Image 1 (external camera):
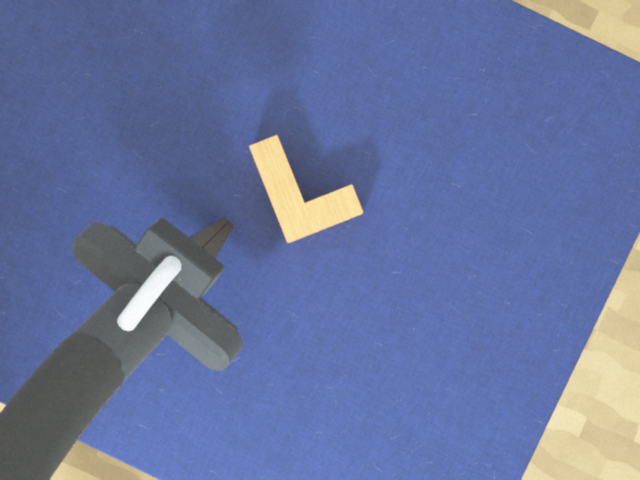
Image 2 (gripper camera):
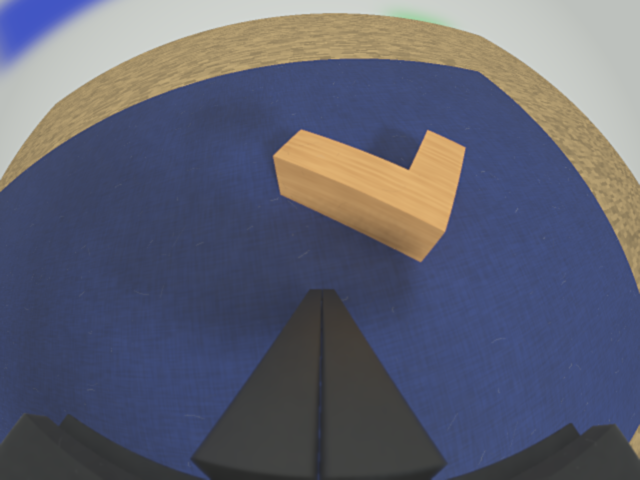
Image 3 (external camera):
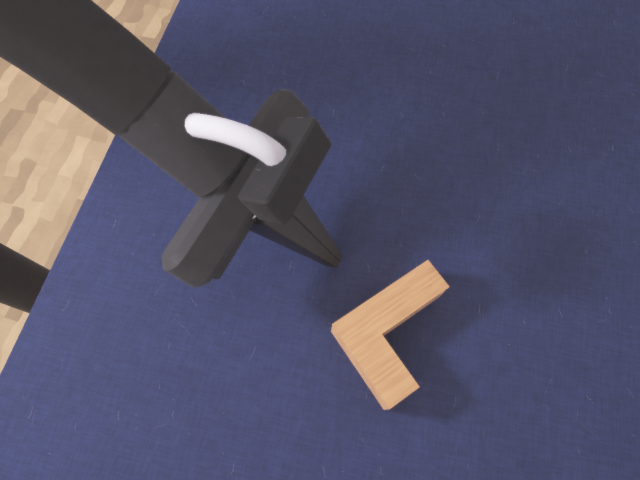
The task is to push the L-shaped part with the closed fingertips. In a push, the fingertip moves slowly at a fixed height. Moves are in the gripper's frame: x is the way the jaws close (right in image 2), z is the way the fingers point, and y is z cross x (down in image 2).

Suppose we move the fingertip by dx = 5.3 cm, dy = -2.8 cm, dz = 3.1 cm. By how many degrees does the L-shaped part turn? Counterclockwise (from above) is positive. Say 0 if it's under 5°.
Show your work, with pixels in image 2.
The push goes from (321, 301) to (419, 224).
In image 2, it goes mostly right.
The center of mass is at (386, 186). Projected to the push's height, it's at (383, 198).
The push's line passes below the center of mass.
Pushing right, below the center of mass, turns it counterclockwise.
Answer: 24
